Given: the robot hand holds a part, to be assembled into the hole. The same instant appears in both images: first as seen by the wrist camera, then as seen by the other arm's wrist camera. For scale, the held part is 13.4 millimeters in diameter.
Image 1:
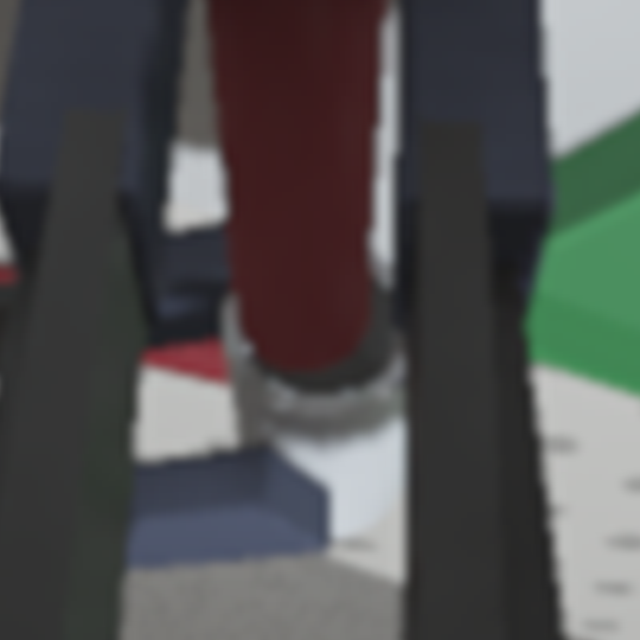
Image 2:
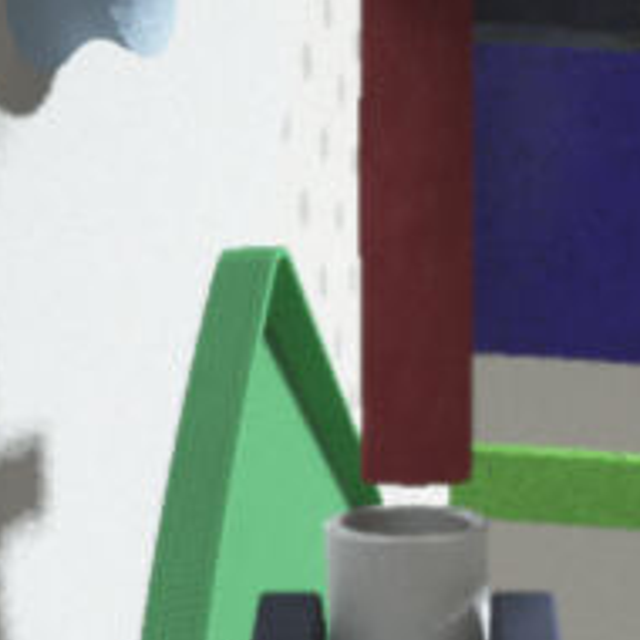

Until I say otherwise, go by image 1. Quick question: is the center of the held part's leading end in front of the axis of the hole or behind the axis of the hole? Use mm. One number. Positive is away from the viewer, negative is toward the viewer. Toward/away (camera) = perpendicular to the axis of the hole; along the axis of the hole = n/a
-1.2
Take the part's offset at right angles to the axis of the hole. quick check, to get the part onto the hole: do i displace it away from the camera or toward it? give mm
away from the camera, 1.2 mm
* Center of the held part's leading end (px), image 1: (302, 310)
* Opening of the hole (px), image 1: (323, 323)
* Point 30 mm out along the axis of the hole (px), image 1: (324, 177)
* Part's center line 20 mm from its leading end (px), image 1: (300, 213)
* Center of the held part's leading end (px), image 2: (416, 477)
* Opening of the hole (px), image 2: (407, 519)
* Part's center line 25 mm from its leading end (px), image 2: (415, 269)
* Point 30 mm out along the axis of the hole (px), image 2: (405, 275)
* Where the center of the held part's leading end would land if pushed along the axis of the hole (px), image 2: (416, 523)
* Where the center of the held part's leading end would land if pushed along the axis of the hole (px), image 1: (302, 333)
